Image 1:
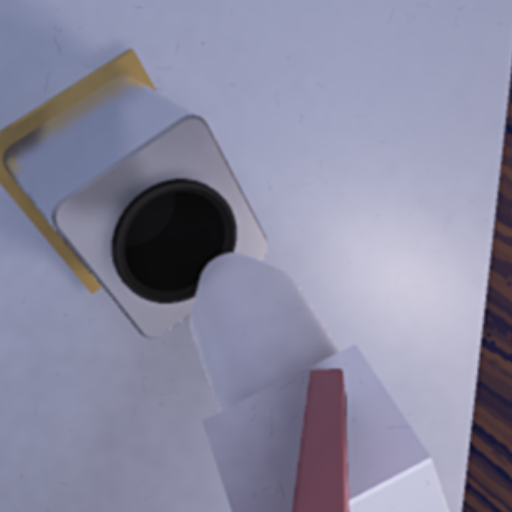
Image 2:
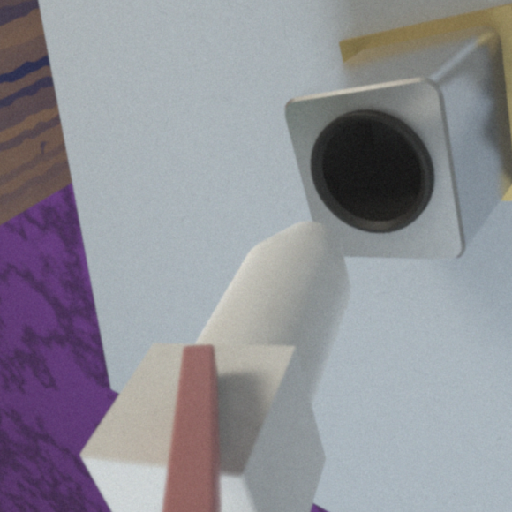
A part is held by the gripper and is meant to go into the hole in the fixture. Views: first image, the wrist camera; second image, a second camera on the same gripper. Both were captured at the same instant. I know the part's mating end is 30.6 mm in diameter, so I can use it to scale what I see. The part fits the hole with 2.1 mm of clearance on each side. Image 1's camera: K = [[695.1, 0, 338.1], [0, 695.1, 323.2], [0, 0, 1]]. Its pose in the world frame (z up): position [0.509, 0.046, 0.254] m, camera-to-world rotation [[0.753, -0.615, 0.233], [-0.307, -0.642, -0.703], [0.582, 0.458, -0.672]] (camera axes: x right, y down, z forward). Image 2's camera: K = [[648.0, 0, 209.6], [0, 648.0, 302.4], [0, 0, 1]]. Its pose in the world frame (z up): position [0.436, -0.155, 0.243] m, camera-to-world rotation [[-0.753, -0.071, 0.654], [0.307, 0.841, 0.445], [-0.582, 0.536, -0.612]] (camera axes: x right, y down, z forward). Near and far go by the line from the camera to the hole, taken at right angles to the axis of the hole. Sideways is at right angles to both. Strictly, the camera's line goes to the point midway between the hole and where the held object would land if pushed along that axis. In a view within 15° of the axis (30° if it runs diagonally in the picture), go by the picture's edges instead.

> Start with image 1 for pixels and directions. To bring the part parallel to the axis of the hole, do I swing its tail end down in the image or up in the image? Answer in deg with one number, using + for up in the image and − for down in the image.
+13

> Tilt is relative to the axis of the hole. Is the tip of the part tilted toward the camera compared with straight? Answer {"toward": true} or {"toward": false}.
{"toward": false}

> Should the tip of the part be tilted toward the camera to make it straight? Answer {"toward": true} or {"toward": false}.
{"toward": true}

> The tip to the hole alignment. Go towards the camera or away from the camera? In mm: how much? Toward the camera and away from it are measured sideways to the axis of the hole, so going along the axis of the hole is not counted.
5.1 mm away

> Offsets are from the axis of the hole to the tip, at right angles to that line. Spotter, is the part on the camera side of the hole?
Yes
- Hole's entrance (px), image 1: (179, 245)
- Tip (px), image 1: (231, 281)
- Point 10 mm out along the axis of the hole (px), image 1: (193, 257)
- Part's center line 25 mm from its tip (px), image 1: (255, 330)
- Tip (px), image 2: (311, 247)
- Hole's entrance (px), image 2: (367, 176)
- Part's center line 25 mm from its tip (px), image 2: (288, 297)
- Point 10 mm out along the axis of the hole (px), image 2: (353, 189)
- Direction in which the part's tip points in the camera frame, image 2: [0.36, -0.60, 0.72]
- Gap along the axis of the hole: 38.1 mm
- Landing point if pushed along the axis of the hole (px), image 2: (367, 192)
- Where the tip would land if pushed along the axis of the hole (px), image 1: (174, 230)
